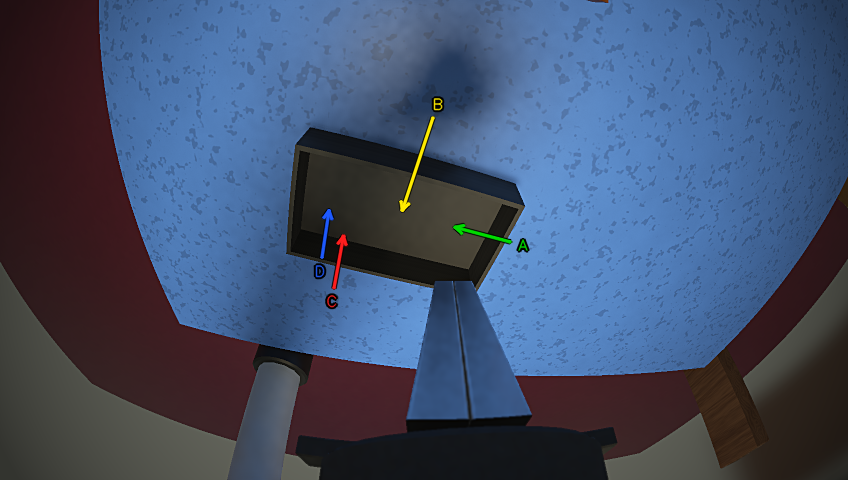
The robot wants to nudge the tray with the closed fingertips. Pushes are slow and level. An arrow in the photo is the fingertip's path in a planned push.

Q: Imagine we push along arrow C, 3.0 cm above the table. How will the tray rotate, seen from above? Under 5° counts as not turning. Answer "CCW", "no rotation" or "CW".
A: CW
